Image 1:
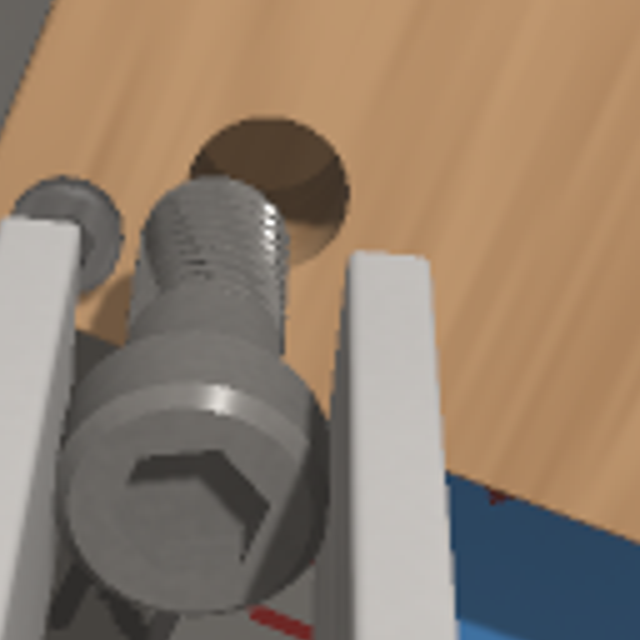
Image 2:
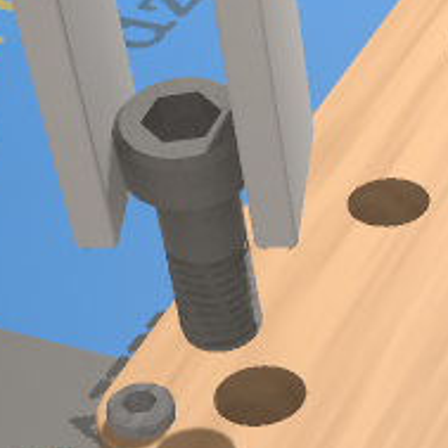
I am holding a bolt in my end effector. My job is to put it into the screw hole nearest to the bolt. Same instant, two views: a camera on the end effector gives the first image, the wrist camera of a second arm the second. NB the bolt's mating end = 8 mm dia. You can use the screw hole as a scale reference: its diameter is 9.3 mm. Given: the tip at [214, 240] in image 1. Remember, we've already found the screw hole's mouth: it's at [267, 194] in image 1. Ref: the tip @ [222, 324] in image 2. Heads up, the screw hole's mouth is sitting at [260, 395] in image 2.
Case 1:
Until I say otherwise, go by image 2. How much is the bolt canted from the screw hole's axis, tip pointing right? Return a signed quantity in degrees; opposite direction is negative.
+2

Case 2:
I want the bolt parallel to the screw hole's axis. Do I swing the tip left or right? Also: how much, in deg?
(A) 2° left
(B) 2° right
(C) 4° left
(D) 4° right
A

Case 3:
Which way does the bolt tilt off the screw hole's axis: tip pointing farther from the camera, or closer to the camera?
farther

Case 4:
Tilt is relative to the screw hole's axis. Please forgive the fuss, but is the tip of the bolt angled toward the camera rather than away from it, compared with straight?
No

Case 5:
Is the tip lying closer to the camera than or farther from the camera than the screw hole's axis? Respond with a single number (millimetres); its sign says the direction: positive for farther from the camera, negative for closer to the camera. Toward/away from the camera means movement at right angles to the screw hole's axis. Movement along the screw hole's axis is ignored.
+1

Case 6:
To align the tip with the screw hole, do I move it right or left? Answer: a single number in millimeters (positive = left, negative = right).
-3

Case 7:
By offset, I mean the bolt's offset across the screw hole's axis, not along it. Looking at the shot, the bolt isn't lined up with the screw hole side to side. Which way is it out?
Left
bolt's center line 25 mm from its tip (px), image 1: [191, 498]
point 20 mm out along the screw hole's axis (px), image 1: [263, 326]
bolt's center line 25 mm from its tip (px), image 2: [183, 127]
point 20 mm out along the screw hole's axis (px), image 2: [237, 232]
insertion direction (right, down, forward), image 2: [0.02, 0.74, 0.67]
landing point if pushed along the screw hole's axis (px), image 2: [232, 394]
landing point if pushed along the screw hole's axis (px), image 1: [219, 186]

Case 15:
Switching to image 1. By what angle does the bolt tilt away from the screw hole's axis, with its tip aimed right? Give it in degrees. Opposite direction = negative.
0
